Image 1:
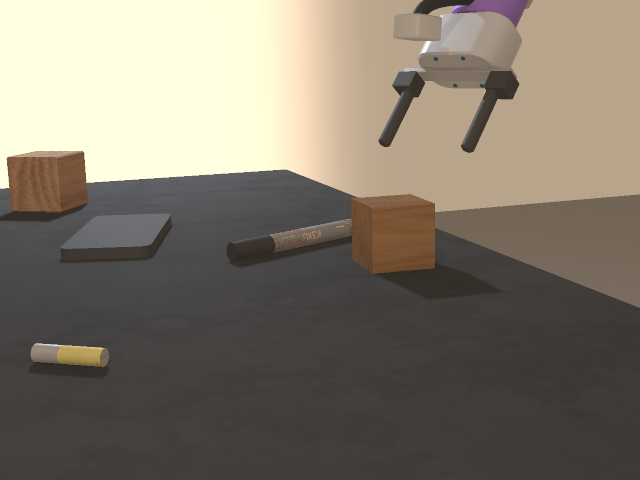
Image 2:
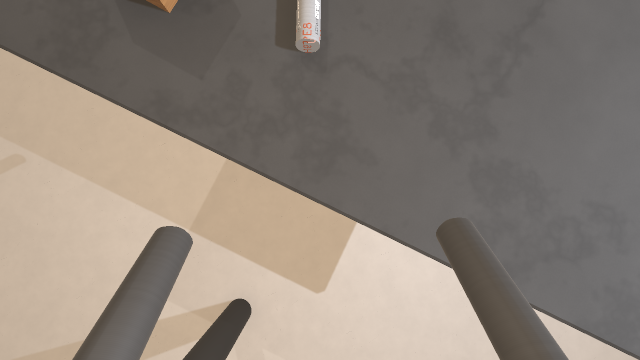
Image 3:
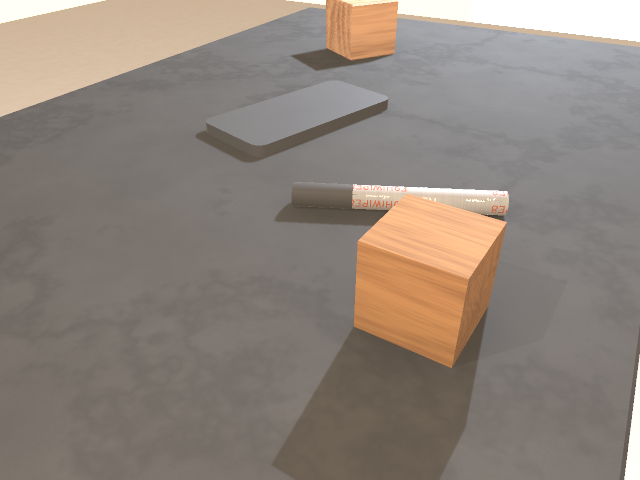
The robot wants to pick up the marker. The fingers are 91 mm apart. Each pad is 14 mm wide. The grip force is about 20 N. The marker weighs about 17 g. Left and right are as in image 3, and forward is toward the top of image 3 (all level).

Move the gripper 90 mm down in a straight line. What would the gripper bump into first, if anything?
The table
